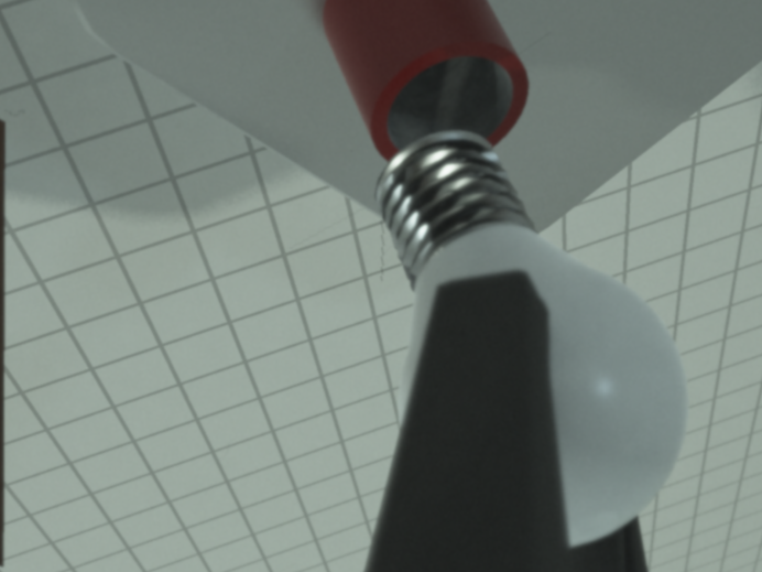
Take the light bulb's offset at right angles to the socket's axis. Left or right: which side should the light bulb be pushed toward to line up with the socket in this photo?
right

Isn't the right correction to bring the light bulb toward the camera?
No
